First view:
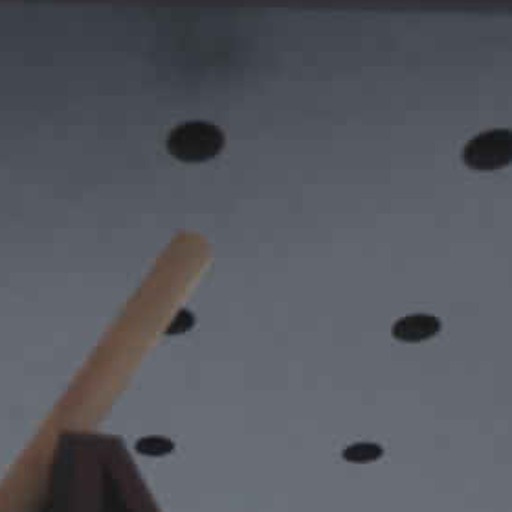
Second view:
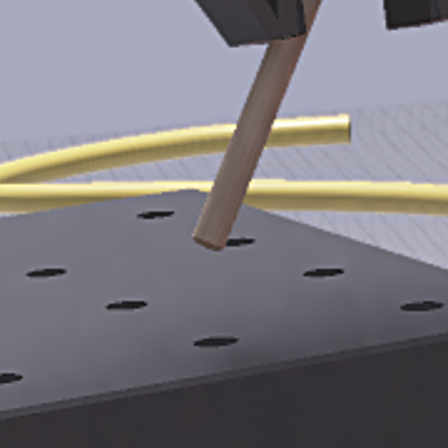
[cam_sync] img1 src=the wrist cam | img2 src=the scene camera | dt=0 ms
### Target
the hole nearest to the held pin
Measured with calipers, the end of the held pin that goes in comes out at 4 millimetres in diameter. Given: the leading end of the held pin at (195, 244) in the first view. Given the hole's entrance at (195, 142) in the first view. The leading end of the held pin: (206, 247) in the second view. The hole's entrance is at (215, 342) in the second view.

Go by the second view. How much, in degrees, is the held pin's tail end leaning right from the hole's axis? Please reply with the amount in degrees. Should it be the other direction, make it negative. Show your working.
Tip at (206, 247)
20 mm back along its center line: (269, 87)
If it were straight, that would be at (191, 77)
The difference has a component of 76.8 px right
At about 8.59 px/mm, that's 76.8 / 8.59 = 8.9 mm
Its tail end leans asin(8.9 / 20) = 26° that way, so its tip points left
Answer: 26
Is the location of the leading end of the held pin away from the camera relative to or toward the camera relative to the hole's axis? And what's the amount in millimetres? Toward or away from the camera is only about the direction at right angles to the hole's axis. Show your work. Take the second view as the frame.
The second view: tip at (206, 247), hole at (215, 342)
The first view: tip at (195, 244), hole at (195, 142)
Let g be the gap along the axis, d the offset away from the second view's camera, and s the offset to the right in the second view
s ≈ -0.2 mm
In the second view it looks 10.9 mm out along the axis: 0.98 g + 0.21 d = 10.9
In the first view it looks 0.0 mm across the axis (right is positive): -0.48 d - 0.88 s = 0.0
Solving: g = 11.0 mm, d = 0.4 mm
Answer: Away, 0.4 mm
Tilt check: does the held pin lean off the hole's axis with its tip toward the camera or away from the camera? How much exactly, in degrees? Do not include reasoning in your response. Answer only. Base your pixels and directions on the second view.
Toward, 12 degrees
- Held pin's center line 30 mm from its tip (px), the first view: (16, 503)
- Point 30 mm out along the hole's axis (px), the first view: (197, 428)
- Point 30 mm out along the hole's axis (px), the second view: (194, 86)
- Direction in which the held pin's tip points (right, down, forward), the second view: [-0.37, 0.92, -0.14]
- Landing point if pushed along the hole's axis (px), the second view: (214, 341)
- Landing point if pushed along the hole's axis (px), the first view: (195, 145)
